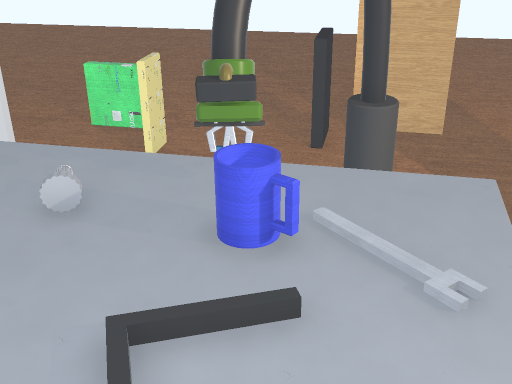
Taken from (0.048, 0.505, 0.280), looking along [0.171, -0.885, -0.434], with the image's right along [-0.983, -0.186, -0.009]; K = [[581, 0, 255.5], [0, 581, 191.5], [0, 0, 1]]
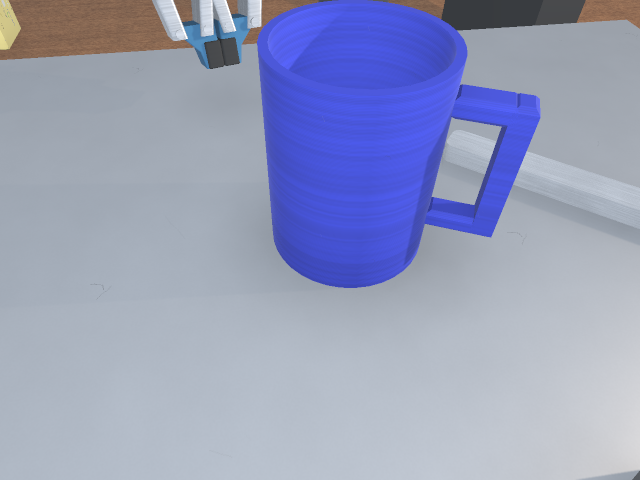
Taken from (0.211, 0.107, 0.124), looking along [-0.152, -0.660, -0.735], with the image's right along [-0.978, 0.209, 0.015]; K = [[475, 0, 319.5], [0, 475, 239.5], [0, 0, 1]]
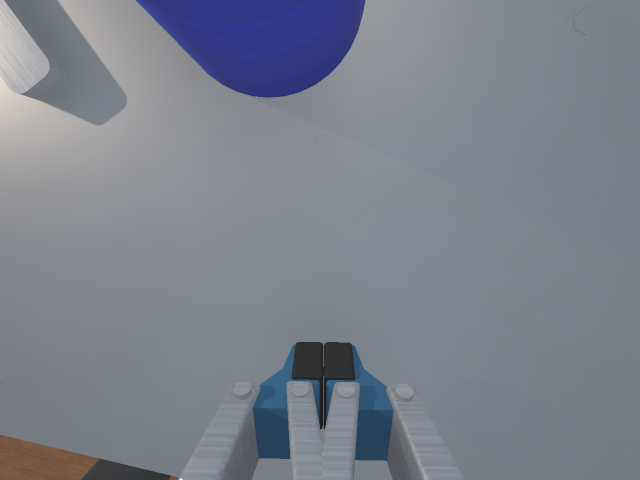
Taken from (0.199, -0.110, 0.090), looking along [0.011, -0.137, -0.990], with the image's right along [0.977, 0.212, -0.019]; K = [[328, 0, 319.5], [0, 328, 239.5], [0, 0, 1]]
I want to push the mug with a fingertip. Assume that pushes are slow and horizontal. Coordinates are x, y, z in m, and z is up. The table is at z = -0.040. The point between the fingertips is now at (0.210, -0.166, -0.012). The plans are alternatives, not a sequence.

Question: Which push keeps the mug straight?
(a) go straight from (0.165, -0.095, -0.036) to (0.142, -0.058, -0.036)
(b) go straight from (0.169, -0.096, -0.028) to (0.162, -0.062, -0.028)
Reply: (b)
